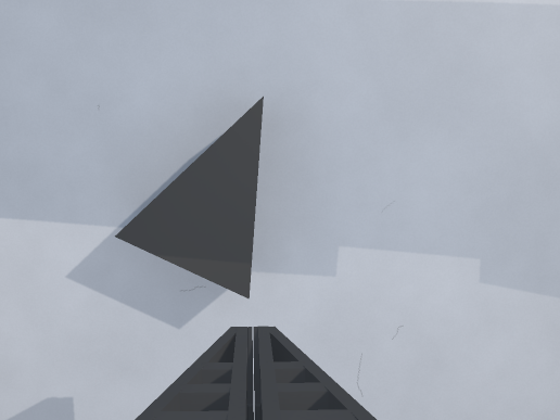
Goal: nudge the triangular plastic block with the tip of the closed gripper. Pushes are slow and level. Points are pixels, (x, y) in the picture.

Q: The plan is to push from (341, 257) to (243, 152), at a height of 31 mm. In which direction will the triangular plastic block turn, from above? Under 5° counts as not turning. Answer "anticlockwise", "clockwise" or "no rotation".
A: anticlockwise
